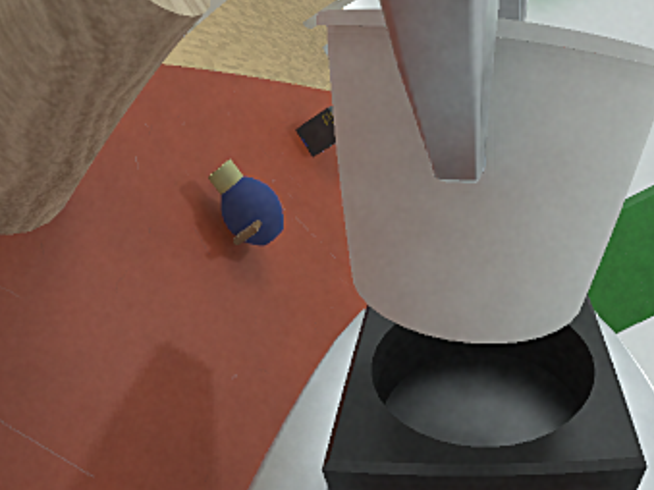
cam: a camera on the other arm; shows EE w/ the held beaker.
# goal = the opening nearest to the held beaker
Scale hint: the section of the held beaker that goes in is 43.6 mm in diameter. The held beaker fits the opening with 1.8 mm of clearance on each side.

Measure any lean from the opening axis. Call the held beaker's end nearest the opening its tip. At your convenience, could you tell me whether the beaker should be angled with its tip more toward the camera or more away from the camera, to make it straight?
Away

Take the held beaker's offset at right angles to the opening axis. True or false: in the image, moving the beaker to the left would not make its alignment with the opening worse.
False

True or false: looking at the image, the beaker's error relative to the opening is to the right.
False

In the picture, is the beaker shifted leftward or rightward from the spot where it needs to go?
It's shifted leftward.

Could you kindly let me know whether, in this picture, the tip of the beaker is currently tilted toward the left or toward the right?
The tip is tilted toward the left.
